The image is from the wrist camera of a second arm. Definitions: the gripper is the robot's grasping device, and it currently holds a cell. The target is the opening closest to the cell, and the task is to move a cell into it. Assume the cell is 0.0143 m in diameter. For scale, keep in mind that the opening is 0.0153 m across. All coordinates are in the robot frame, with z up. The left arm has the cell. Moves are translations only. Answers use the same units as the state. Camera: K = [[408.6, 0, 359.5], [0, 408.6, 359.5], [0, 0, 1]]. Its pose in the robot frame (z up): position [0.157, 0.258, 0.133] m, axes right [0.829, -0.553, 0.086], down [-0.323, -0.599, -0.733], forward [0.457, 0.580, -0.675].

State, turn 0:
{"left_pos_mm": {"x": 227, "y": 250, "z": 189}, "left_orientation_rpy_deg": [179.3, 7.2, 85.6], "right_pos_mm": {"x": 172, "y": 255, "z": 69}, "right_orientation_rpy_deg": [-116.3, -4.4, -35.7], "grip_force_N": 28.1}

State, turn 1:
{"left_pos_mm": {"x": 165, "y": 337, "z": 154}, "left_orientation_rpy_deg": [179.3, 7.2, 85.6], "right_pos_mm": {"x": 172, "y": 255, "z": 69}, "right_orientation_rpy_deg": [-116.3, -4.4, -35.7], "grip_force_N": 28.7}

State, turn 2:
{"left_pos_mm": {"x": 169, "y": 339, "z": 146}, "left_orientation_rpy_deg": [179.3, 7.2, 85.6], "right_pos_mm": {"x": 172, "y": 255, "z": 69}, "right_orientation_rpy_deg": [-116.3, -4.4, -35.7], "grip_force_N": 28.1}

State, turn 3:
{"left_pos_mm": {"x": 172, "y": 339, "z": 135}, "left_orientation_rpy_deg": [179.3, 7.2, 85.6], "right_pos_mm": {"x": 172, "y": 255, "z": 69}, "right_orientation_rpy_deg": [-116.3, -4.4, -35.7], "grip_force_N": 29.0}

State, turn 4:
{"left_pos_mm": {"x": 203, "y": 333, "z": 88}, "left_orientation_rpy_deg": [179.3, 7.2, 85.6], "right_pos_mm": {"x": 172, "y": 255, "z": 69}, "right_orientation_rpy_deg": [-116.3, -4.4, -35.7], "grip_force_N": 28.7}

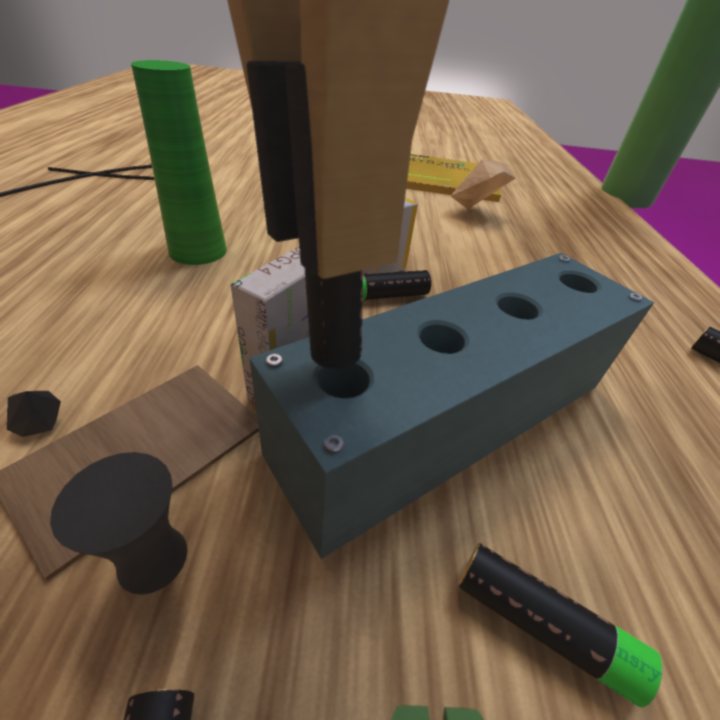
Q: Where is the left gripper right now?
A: {"x": 203, "y": 333, "z": 88}
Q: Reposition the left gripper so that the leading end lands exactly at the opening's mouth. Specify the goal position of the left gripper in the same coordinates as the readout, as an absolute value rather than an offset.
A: {"x": 204, "y": 330, "z": 81}
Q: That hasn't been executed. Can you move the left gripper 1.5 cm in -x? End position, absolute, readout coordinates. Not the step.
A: {"x": 188, "y": 333, "z": 88}
